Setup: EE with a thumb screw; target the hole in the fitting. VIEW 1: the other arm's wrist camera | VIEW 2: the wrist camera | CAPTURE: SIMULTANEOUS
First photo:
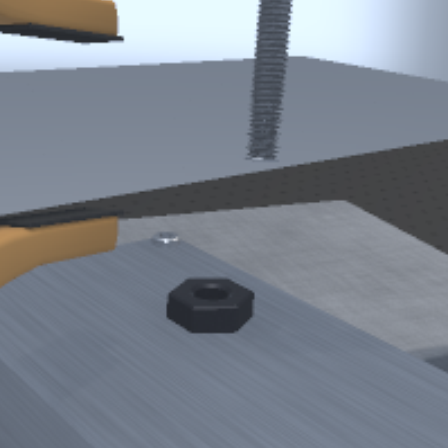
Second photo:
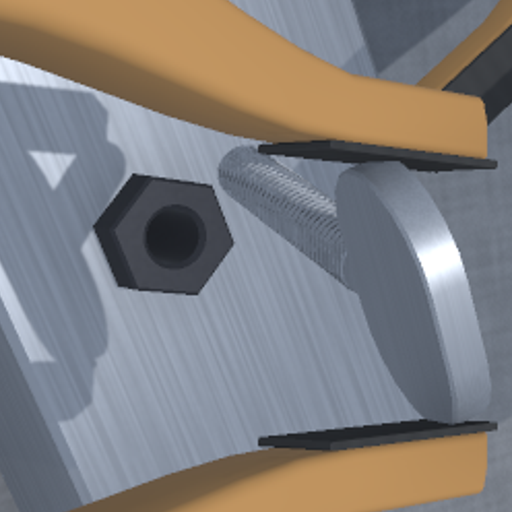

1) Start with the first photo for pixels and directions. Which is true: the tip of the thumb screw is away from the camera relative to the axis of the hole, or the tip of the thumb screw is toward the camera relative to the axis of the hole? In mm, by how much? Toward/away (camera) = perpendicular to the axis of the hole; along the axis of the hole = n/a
7.6 mm toward

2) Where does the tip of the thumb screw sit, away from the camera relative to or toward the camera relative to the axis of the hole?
toward

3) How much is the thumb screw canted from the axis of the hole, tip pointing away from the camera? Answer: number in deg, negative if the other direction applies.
-14

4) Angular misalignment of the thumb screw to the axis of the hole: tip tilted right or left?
left

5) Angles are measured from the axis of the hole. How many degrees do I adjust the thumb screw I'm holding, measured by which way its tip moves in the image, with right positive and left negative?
2°
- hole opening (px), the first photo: (211, 291)
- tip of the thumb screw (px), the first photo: (261, 161)
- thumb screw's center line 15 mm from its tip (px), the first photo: (269, 72)
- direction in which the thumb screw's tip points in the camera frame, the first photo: [-0.09, 0.99, -0.05]
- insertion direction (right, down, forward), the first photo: [-0.05, 0.98, 0.20]
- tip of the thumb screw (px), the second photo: (244, 171)
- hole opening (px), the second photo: (175, 237)
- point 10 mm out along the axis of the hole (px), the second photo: (214, 244)
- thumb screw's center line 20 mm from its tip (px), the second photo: (321, 228)
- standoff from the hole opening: 26.7 mm
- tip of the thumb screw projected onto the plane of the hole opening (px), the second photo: (133, 157)
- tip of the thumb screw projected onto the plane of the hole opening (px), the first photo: (253, 310)

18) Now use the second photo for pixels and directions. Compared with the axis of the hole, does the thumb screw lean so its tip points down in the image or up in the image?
up

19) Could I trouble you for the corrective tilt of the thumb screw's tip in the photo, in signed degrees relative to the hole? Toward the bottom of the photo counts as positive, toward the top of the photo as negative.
+13°
